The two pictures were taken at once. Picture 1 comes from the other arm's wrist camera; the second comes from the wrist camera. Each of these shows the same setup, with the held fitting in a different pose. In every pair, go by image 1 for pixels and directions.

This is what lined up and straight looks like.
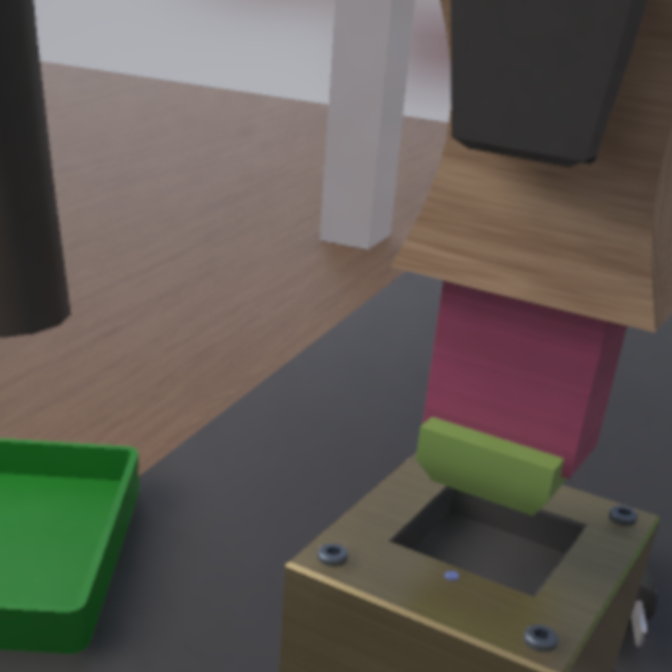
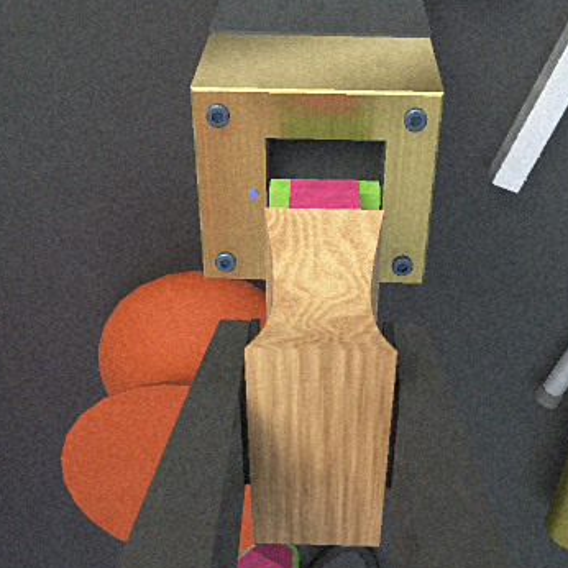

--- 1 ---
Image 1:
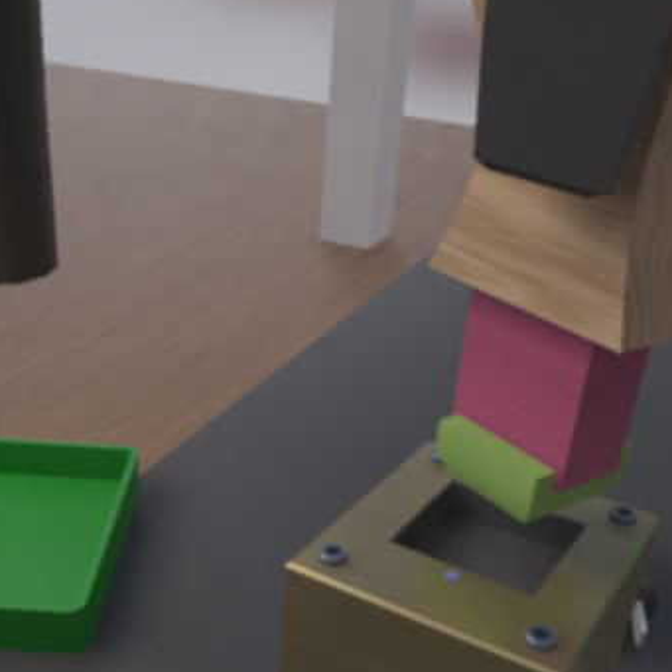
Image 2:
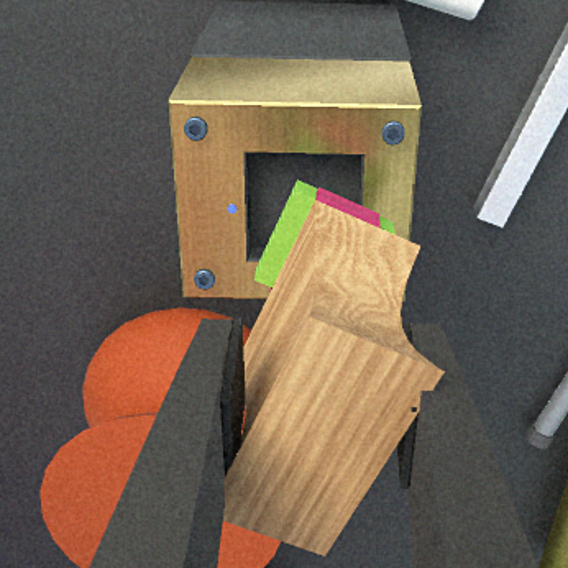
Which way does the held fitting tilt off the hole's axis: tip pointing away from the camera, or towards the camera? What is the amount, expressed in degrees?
0°

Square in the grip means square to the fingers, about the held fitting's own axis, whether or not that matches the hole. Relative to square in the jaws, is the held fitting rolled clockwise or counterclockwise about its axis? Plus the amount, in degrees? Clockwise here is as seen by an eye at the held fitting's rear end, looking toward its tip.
clockwise, 24°

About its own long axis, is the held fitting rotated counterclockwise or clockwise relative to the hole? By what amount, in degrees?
clockwise, 24°

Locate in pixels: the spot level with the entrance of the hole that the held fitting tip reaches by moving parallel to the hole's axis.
(515, 526)

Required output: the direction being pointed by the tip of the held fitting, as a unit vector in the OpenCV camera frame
[-0.06, 0.83, 0.55]

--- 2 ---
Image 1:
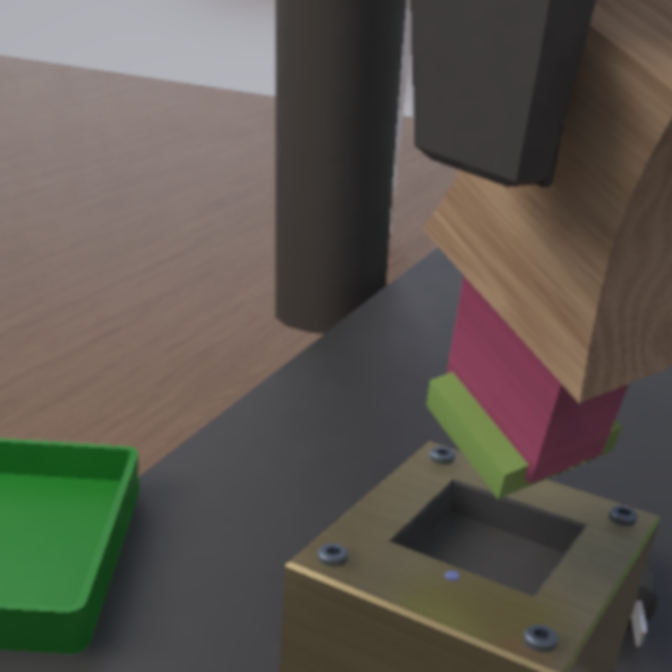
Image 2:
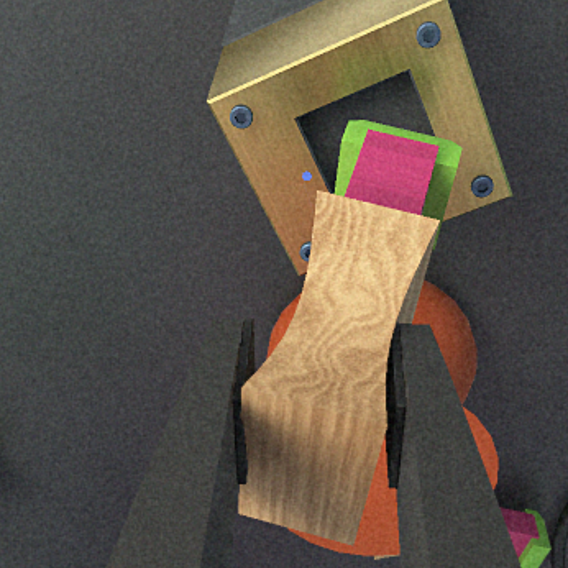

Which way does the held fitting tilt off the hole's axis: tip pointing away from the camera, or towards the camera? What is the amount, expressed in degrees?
away, 21°

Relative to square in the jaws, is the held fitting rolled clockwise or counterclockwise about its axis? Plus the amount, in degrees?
clockwise, 4°

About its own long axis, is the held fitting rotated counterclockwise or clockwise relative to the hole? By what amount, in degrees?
clockwise, 31°

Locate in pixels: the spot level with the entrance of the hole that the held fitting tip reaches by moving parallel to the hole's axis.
(498, 517)

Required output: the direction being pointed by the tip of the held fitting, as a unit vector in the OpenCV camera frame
[-0.01, 0.58, 0.81]

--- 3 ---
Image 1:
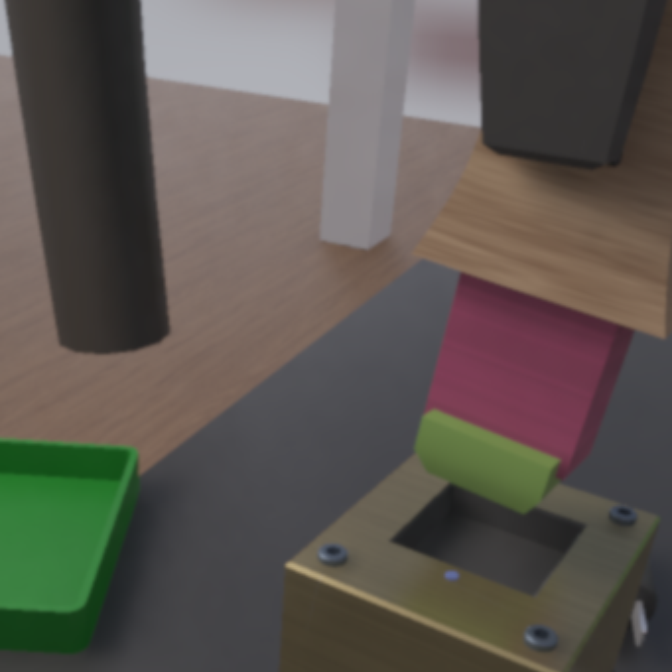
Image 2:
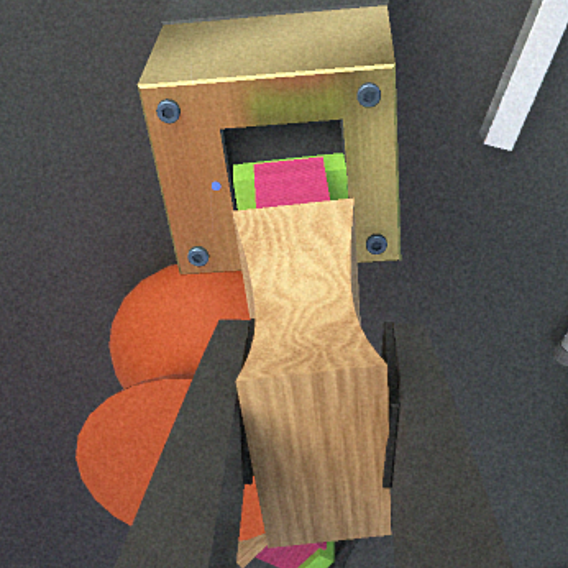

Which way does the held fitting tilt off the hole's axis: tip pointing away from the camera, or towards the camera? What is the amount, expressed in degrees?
towards, 4°

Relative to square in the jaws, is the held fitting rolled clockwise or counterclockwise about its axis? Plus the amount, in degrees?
counterclockwise, 5°

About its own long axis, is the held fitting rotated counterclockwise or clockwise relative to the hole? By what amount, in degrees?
clockwise, 1°

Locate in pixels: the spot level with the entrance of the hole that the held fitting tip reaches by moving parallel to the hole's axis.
(485, 525)

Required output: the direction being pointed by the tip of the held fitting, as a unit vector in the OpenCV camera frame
[-0.17, 0.84, 0.52]
